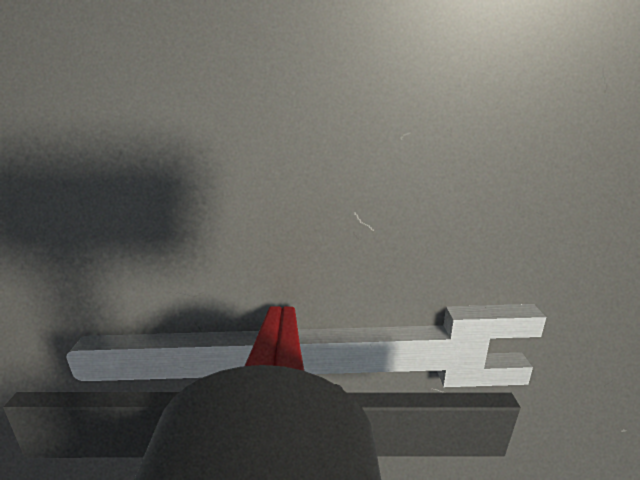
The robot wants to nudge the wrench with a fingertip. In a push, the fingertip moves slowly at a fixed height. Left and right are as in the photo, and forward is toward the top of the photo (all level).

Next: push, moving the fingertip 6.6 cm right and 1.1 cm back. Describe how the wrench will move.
It slides along with almost no turn.

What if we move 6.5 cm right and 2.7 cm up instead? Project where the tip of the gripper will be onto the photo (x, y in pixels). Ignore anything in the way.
(470, 355)

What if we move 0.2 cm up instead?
(281, 314)

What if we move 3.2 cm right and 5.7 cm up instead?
(389, 435)
